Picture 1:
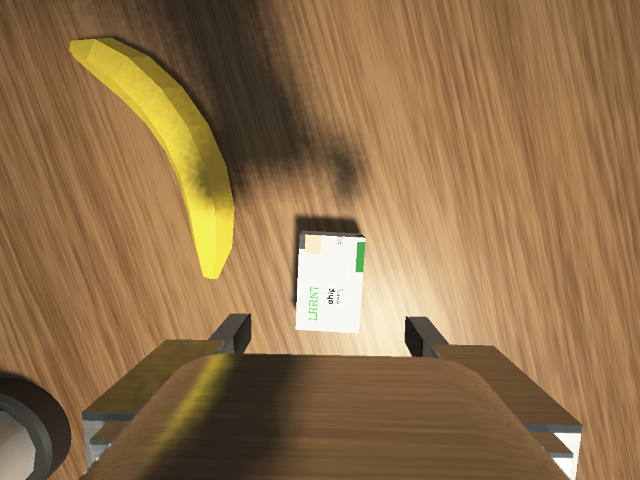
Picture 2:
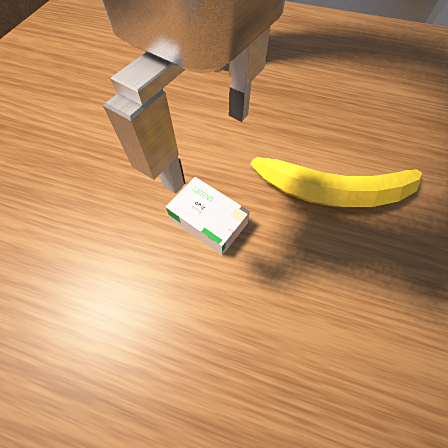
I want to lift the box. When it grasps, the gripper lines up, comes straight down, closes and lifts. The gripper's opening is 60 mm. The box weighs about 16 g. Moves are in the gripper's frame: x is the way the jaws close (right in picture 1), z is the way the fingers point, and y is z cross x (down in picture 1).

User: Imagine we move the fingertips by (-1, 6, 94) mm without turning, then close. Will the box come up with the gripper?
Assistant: Yes.

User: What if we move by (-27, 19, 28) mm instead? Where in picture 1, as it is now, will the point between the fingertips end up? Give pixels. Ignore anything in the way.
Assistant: (272, 340)

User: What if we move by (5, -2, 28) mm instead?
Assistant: (338, 299)

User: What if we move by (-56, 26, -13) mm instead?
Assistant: (173, 405)

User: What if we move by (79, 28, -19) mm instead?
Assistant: (560, 433)

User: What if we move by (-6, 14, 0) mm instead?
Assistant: (312, 361)

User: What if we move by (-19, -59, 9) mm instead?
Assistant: (281, 174)

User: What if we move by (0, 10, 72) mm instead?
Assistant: (328, 295)

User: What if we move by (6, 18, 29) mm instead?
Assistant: (339, 338)
